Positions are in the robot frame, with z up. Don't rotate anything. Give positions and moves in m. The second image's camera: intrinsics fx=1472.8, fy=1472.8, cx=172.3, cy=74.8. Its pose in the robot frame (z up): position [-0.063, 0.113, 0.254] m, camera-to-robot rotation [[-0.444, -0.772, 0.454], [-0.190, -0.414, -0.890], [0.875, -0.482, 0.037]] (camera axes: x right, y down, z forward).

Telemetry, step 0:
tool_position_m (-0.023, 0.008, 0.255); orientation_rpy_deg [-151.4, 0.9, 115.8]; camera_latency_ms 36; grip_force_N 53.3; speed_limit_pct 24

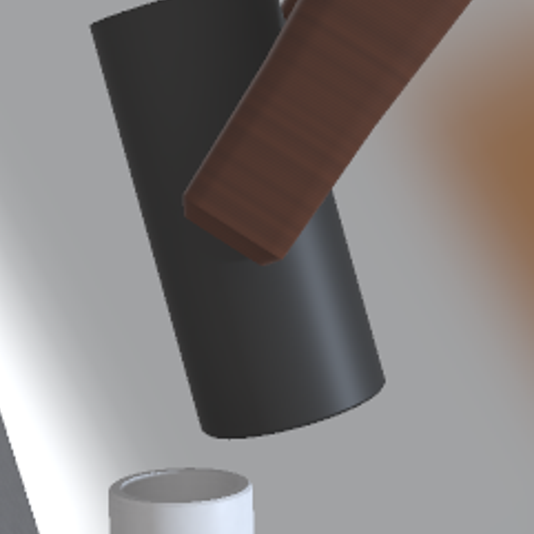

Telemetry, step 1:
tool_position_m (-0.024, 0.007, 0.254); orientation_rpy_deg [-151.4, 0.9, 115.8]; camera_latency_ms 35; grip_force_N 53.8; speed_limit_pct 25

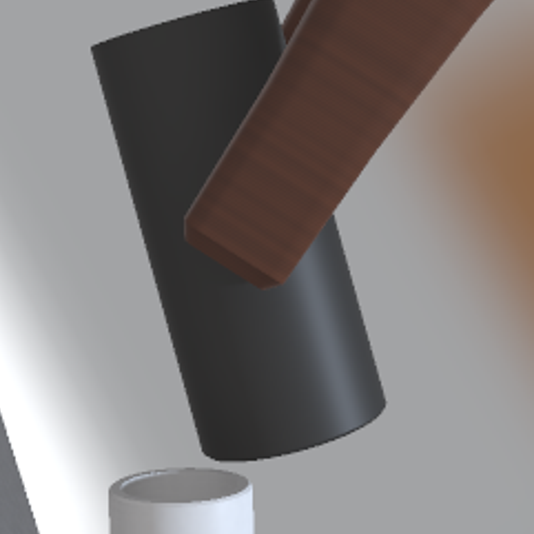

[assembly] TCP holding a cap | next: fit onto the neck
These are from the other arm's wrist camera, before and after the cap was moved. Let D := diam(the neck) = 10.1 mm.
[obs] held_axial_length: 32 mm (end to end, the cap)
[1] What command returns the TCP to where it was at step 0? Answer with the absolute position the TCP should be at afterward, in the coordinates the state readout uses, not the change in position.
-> (-0.023, 0.008, 0.255)
